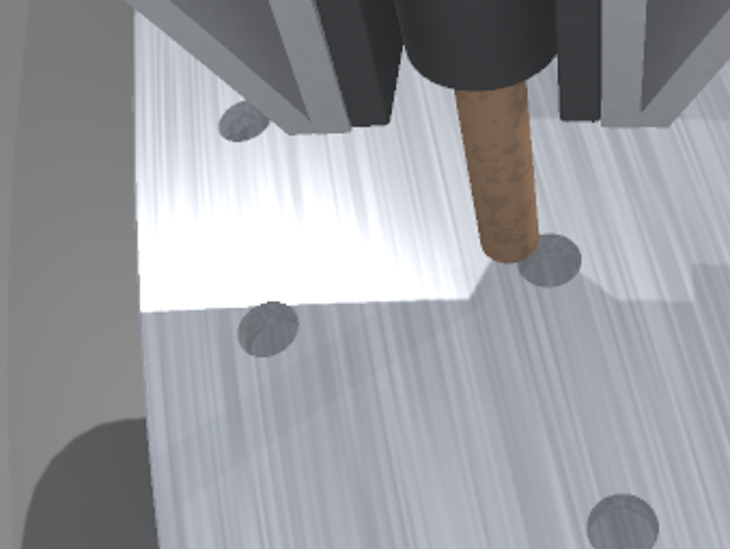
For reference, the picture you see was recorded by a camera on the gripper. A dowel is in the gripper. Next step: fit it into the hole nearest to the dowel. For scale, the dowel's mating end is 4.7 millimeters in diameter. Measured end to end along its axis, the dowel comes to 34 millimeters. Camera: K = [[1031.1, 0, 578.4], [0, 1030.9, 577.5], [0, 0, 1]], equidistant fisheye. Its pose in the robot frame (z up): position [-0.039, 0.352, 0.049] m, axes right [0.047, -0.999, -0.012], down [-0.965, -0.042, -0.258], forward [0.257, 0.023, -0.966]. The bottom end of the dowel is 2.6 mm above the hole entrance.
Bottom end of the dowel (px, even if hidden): (510, 241)
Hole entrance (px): (549, 260)
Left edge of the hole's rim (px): (516, 263)
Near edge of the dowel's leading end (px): (511, 261)
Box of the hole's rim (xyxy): [516, 233, 581, 287]
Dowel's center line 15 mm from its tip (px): (494, 122)
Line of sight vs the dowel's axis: 34°
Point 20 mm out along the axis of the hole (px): (538, 100)
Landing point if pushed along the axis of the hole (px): (512, 258)
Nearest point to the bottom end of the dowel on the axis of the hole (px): (547, 243)
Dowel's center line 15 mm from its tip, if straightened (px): (494, 122)

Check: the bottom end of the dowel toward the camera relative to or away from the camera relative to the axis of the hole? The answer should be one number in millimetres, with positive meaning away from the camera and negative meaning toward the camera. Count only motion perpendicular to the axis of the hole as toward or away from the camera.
0.5

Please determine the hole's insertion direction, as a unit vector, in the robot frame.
[0.00, 0.00, -1.00]

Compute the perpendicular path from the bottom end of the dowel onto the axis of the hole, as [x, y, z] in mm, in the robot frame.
[0.0, -3.0, 0.0]

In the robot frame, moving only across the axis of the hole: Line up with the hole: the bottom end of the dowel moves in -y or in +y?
-y
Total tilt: 0°
